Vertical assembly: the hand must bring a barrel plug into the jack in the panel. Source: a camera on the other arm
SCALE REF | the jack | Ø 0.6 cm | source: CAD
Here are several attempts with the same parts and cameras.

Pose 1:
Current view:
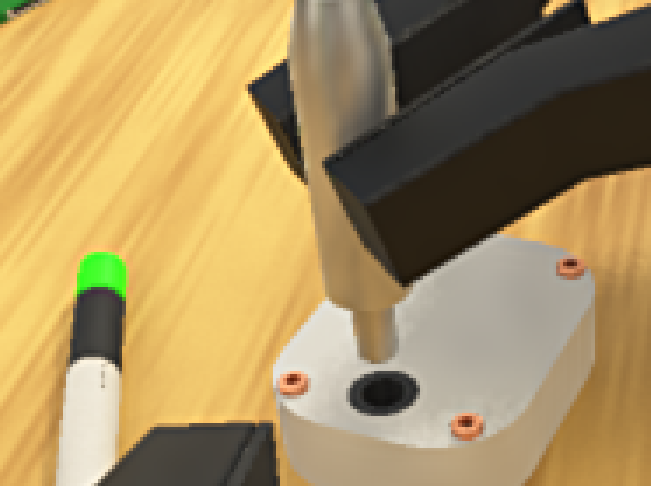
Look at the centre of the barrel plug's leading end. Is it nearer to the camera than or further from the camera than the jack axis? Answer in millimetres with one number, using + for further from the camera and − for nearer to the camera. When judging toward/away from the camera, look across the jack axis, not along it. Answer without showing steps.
0.0

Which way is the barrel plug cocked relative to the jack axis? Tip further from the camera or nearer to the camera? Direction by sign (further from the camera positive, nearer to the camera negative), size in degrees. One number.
0

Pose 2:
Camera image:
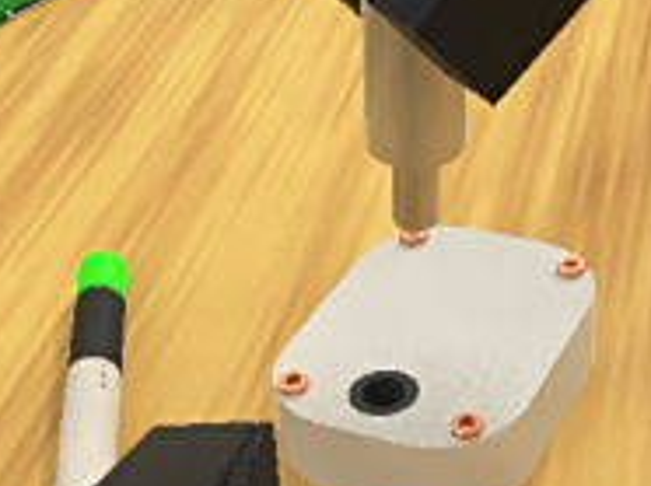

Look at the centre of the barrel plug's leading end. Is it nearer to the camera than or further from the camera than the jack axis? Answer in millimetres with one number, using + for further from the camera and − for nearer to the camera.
-1.8

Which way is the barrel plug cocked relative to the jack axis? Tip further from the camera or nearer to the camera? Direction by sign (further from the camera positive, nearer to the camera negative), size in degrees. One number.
2

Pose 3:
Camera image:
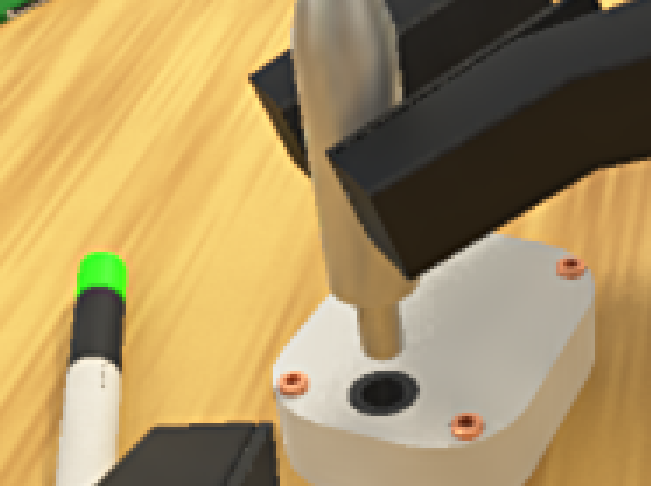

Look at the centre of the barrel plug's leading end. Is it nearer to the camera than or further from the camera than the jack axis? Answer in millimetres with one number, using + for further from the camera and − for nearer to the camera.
-3.3

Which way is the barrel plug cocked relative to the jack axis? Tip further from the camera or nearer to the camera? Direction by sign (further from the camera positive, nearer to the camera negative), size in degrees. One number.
0

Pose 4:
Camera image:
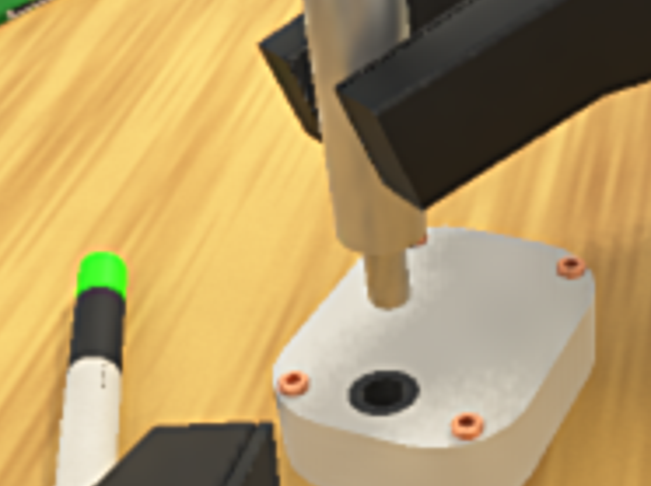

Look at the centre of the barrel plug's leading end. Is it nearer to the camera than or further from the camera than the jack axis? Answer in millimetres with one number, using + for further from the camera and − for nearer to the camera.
2.4

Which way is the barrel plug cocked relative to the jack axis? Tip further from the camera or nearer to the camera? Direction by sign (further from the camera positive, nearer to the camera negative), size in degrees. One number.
0

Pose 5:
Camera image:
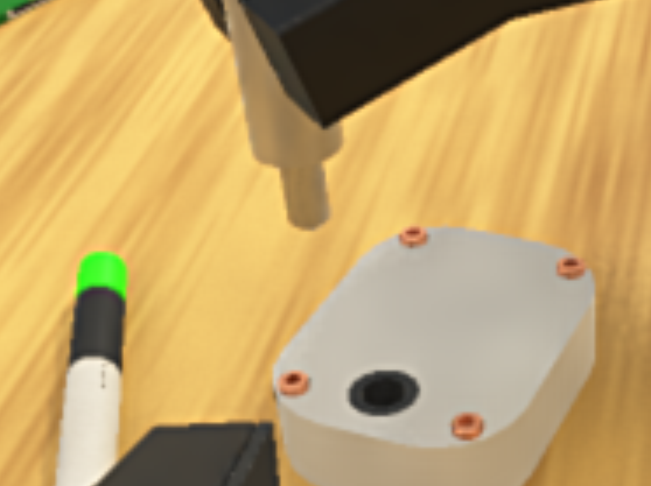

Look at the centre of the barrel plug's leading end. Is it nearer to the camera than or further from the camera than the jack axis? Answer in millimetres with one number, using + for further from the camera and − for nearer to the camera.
8.5

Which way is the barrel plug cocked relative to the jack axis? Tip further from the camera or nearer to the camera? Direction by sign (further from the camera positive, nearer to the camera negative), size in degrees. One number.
-1

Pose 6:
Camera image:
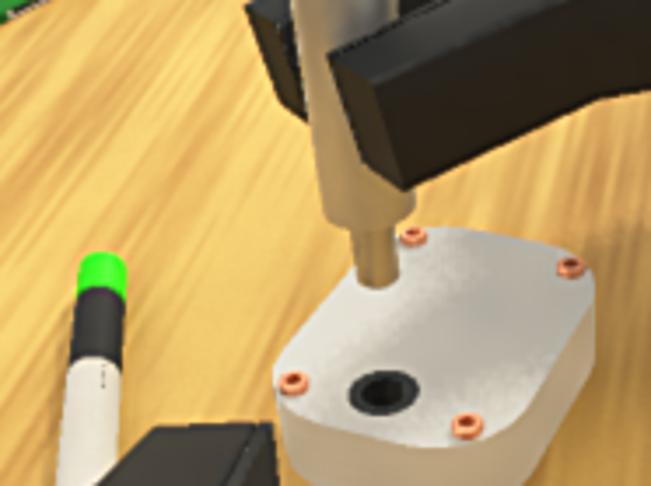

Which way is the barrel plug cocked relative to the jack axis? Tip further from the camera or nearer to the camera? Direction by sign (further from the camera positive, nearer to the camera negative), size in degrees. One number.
0

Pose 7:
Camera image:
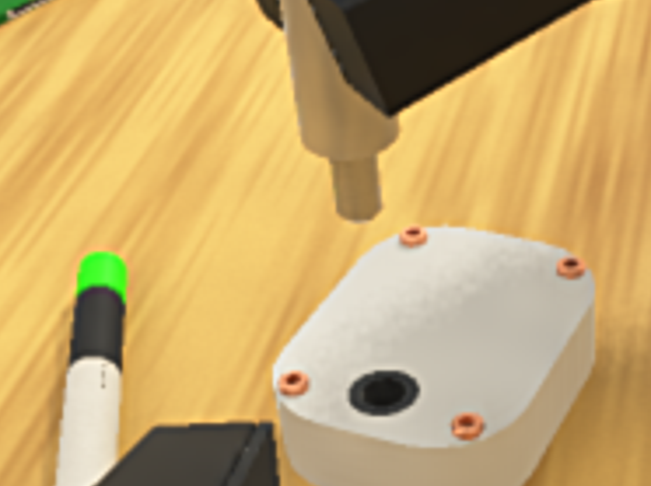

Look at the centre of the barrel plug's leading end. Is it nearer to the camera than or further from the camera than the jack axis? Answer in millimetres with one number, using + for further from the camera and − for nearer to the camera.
-1.7

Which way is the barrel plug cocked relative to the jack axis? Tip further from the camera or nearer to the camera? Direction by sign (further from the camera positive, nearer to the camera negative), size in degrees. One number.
2

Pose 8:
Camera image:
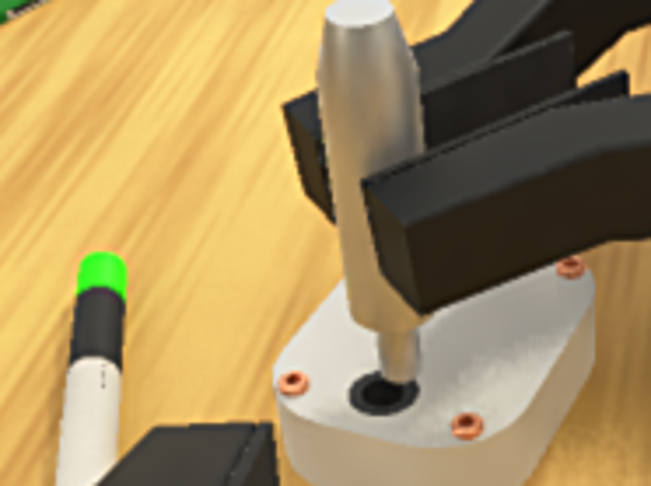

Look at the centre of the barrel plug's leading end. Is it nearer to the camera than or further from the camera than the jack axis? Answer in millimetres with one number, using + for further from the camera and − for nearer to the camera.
-1.3

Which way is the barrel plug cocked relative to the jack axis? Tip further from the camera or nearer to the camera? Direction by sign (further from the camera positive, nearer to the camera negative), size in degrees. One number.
0
